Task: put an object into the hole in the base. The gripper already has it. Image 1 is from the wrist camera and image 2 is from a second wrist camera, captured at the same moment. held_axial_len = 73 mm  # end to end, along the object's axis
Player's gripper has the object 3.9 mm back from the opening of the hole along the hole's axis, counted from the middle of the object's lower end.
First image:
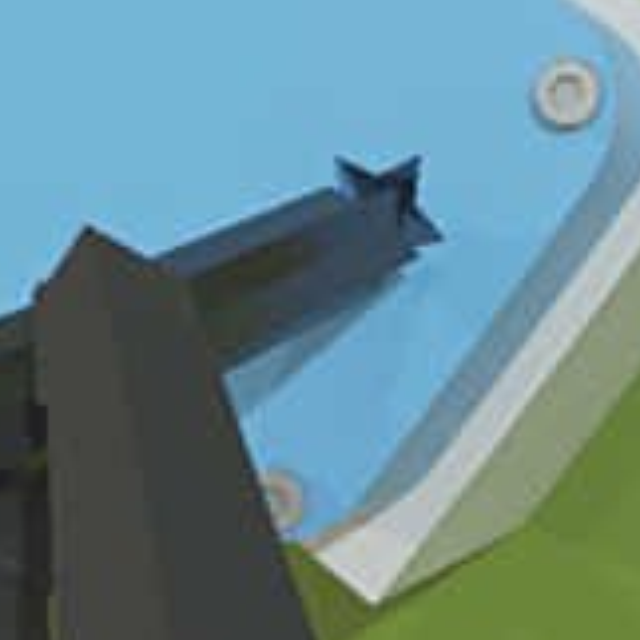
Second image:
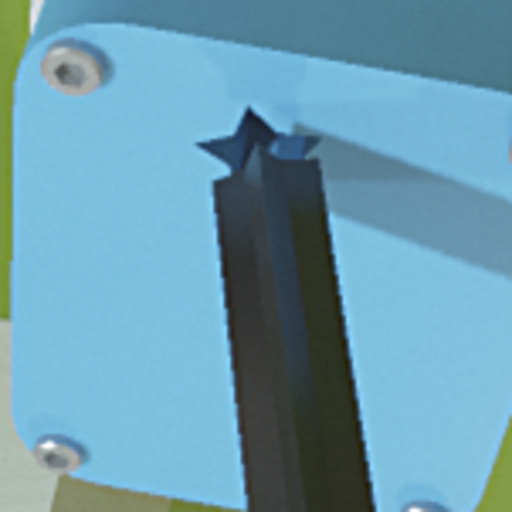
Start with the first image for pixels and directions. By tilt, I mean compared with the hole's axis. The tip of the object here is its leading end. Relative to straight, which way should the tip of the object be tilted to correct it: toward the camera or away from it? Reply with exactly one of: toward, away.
away
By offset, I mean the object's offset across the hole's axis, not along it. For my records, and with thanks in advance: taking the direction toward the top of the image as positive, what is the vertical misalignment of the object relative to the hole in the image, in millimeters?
-1.5 mm
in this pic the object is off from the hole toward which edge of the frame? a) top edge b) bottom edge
b
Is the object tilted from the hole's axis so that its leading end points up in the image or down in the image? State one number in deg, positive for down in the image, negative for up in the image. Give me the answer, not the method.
-12
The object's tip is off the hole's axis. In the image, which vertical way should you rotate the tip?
Down
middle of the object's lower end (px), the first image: (367, 235)
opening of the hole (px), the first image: (376, 216)
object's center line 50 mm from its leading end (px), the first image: (26, 391)
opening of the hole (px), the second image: (262, 156)
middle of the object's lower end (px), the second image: (268, 179)
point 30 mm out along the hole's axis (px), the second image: (209, 414)
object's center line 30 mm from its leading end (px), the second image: (305, 450)
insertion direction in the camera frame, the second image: [0.12, -0.73, 0.67]
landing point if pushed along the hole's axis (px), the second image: (274, 148)
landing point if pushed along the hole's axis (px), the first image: (381, 235)
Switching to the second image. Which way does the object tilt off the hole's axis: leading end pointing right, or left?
left
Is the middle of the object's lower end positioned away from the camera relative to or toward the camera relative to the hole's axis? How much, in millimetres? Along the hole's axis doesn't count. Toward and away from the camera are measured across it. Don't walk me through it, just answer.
toward, 1.3 mm
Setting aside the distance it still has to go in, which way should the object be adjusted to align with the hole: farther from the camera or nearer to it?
Farther
